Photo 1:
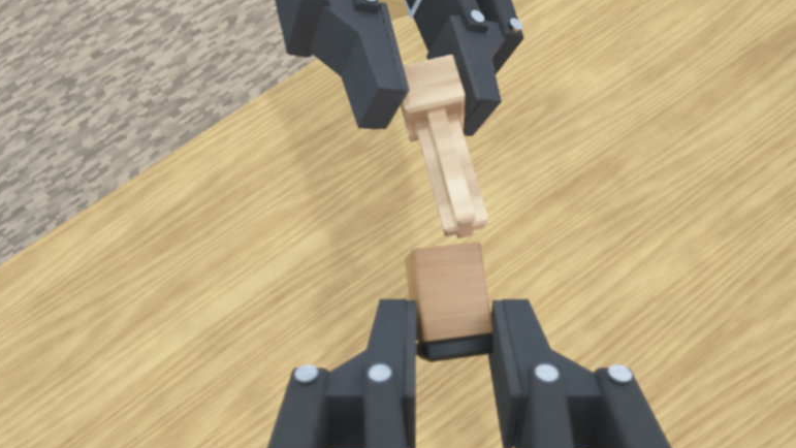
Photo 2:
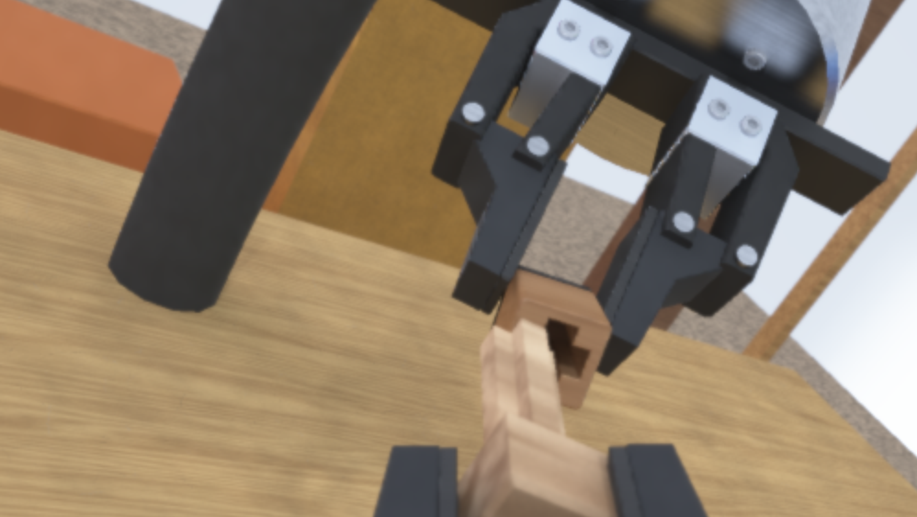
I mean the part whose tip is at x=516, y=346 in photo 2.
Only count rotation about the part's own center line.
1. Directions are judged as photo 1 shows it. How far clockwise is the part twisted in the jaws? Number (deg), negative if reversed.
-28

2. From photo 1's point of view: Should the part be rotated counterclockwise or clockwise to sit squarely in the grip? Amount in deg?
clockwise, 28°

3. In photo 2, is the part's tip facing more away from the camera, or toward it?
away

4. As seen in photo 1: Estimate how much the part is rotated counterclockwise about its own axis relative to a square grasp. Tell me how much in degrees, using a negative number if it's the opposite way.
28

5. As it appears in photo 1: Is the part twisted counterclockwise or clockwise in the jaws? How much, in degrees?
counterclockwise, 28°
